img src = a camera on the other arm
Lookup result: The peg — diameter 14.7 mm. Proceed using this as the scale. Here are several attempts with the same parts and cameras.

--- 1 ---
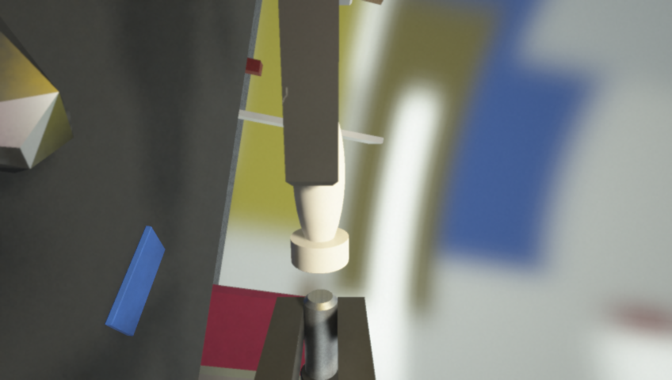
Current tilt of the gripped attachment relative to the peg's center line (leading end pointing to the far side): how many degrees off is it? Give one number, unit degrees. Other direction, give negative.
0

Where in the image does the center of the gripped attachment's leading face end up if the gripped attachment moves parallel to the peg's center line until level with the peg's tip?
(320, 296)

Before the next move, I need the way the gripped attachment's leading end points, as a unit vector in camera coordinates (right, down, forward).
[0.00, 0.96, 0.26]

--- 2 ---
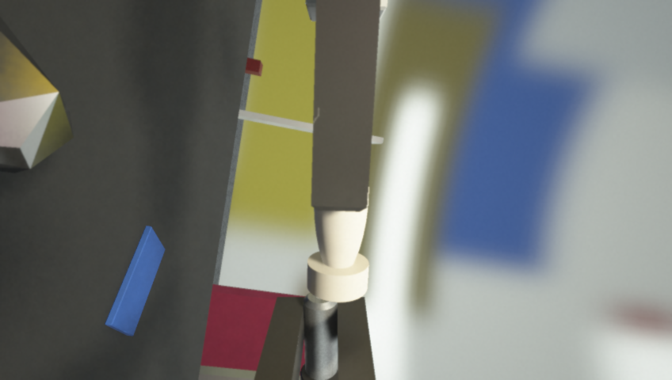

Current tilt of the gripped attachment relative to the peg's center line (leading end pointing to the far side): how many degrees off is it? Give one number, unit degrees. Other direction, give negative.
-2

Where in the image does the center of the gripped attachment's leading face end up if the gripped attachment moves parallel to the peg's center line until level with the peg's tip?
(336, 309)

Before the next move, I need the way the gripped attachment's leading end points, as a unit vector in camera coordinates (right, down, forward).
[-0.04, 0.97, 0.23]

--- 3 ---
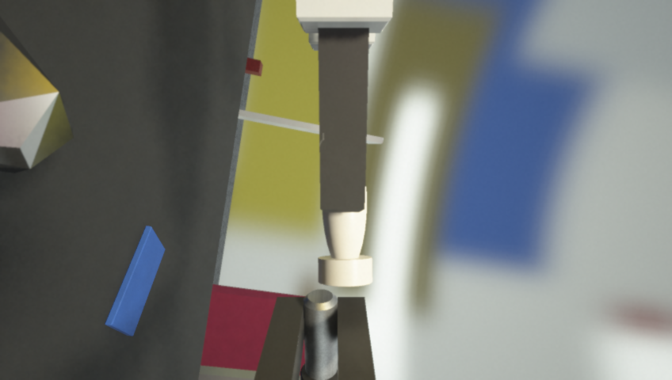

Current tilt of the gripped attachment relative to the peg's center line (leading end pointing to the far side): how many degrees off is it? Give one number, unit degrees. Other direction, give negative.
-21

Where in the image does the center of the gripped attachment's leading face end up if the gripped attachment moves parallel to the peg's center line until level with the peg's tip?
(345, 290)

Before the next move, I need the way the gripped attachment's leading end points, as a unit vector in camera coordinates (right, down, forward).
[0.01, 1.00, -0.10]

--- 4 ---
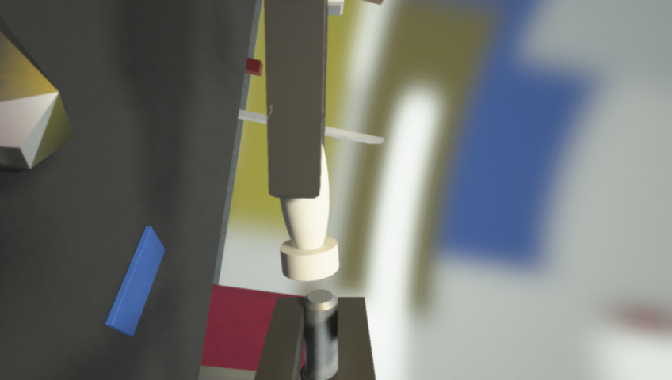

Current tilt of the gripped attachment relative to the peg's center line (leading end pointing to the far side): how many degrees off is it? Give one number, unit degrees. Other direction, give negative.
-4

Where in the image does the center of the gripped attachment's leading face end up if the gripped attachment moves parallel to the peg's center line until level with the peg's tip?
(311, 295)

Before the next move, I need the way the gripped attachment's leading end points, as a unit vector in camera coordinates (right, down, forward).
[0.07, 0.98, 0.19]

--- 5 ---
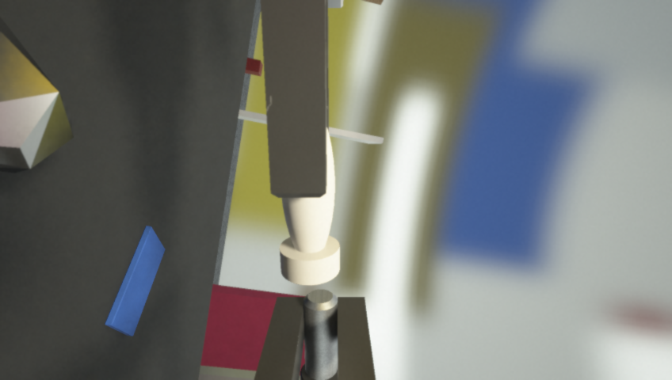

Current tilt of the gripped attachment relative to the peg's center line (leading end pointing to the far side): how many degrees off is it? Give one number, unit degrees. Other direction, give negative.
3

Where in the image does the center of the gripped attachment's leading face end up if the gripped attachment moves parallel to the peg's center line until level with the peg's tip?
(311, 301)

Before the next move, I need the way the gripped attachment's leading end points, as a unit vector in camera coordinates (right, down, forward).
[0.00, 0.95, 0.31]

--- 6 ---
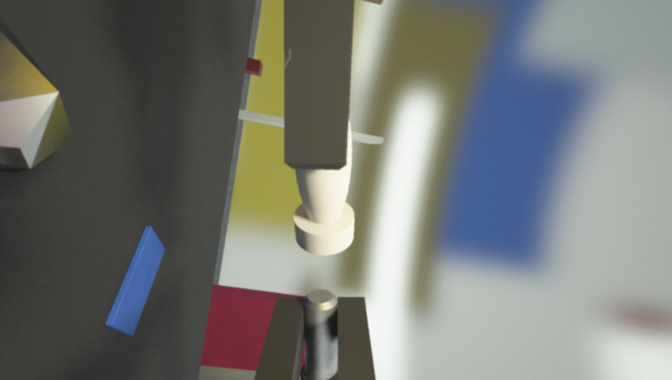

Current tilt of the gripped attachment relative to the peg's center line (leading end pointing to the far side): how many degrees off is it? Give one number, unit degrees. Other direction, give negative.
19

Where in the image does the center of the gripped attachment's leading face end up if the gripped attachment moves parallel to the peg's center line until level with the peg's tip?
(325, 294)

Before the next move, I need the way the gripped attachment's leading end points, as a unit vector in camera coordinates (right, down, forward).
[0.00, 0.83, 0.56]

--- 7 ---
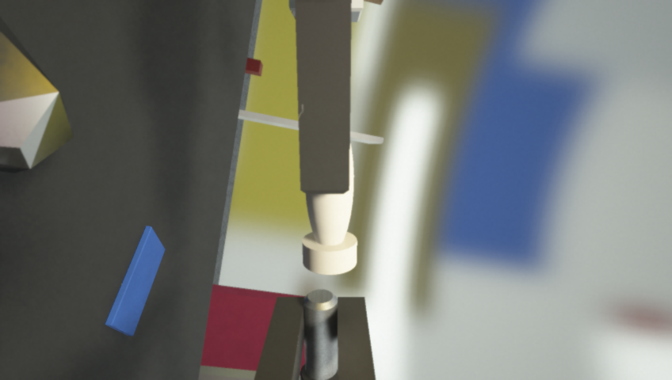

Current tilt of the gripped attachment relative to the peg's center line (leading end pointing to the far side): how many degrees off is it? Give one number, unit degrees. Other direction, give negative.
0

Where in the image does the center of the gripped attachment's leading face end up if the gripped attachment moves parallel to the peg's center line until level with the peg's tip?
(329, 286)

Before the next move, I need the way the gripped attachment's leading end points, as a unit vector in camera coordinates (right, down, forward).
[0.00, 0.96, 0.26]
